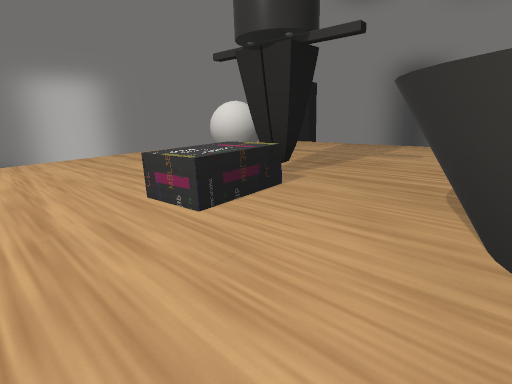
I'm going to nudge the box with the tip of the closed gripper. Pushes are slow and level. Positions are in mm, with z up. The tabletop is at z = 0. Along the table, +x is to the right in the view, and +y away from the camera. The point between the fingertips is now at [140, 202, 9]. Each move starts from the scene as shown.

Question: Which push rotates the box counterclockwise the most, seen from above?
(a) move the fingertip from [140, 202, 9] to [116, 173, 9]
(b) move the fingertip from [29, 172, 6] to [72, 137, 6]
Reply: (b)
